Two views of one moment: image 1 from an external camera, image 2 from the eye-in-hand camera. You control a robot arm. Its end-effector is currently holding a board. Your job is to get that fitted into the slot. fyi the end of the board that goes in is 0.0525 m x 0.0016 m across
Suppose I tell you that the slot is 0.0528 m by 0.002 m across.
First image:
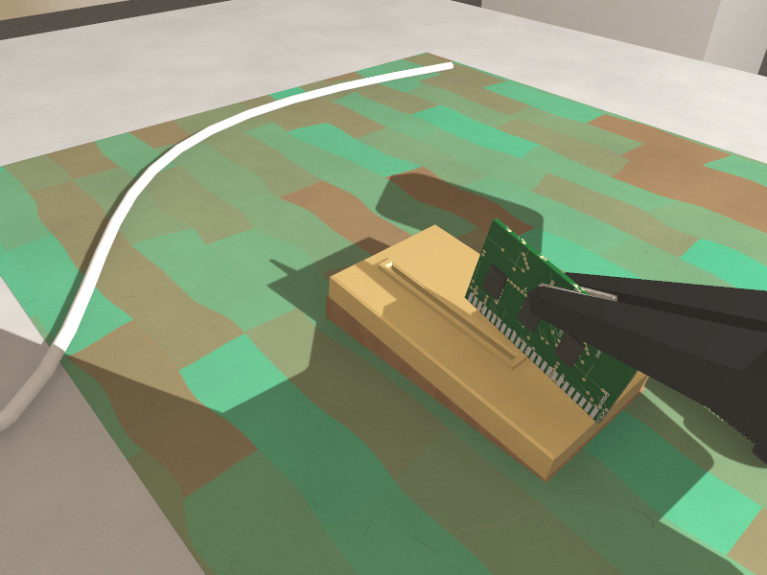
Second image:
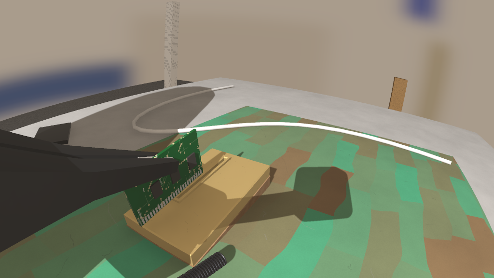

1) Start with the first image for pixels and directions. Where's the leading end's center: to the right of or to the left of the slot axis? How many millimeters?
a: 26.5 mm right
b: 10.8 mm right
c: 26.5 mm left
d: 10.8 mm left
a
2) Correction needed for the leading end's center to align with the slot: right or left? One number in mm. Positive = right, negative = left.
-26.5
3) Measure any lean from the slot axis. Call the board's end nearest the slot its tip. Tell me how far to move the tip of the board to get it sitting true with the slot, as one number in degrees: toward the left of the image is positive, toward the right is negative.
-5°
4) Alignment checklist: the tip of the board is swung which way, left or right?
left
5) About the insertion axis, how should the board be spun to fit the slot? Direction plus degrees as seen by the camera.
CCW 4°
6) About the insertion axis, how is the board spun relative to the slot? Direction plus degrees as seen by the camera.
CW 4°
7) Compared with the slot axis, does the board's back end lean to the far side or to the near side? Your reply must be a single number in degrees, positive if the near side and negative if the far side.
3
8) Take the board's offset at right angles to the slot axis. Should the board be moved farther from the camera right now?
Yes
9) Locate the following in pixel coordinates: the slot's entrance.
(447, 307)
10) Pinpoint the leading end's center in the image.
(528, 355)
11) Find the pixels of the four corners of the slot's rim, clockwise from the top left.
(388, 266), (392, 263), (514, 354), (510, 357)
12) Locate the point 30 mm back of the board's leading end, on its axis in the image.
(565, 282)
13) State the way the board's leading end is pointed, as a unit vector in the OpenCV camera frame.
[-0.15, 0.70, 0.70]
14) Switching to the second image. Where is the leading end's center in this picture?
(173, 197)
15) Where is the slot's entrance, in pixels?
(203, 175)
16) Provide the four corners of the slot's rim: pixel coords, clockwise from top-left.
(176, 196), (223, 157), (226, 157), (179, 197)
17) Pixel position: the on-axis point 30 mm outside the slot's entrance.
(200, 134)
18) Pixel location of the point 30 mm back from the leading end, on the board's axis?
(161, 154)
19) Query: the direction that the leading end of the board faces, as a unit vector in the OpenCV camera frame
[0.03, 0.84, 0.54]
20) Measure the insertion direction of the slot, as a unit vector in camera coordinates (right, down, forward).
[-0.02, 0.89, 0.46]
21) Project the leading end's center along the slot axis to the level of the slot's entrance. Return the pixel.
(174, 201)
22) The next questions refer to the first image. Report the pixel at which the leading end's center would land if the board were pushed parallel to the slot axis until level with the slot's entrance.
(525, 362)
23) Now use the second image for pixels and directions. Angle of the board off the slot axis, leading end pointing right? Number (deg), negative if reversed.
4
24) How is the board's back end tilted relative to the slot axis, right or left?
Left
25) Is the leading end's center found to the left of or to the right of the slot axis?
Left
